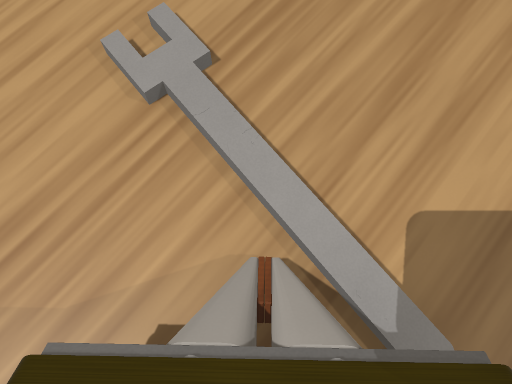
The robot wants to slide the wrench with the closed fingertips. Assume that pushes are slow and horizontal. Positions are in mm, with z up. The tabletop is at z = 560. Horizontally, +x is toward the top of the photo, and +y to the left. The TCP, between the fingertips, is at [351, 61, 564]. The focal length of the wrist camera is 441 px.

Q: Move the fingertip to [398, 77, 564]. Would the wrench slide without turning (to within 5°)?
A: Yes
